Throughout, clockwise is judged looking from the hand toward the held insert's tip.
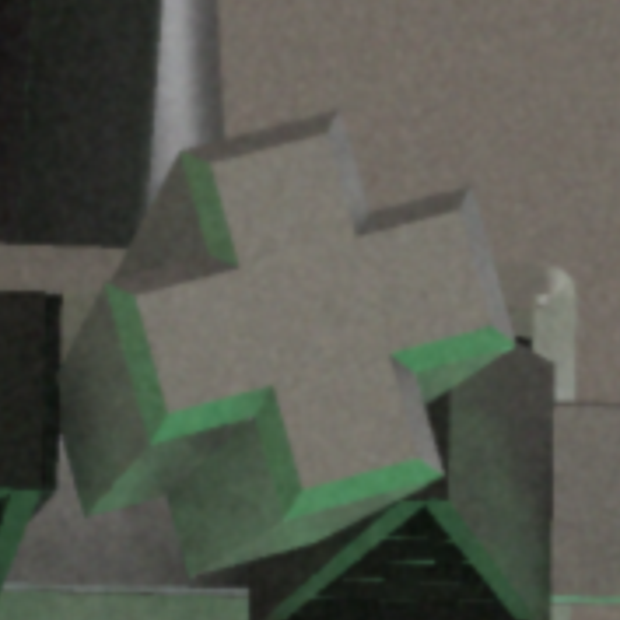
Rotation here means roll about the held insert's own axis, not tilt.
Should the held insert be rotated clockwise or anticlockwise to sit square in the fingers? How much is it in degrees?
anticlockwise, 17 degrees

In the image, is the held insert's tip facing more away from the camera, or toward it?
toward

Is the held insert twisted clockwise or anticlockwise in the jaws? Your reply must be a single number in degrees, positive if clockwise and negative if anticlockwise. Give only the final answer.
17
